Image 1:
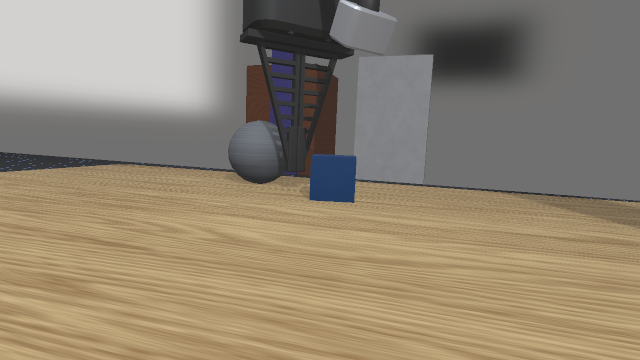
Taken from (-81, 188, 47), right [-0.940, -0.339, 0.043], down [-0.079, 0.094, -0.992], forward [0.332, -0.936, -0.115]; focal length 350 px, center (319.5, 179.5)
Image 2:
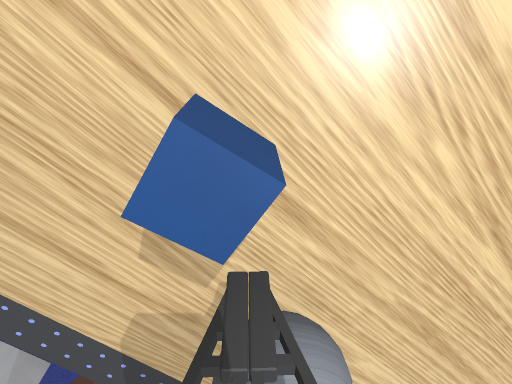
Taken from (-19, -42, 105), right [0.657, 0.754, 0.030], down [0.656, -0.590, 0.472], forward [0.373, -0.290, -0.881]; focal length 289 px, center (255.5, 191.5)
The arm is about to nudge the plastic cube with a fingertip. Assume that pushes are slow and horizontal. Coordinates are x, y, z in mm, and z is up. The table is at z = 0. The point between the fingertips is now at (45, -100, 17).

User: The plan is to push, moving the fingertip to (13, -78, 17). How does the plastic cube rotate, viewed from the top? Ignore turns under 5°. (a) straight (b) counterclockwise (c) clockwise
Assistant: a

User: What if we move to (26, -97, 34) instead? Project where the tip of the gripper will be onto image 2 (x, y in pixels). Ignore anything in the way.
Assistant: (214, 278)

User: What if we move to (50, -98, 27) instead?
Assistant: (259, 299)
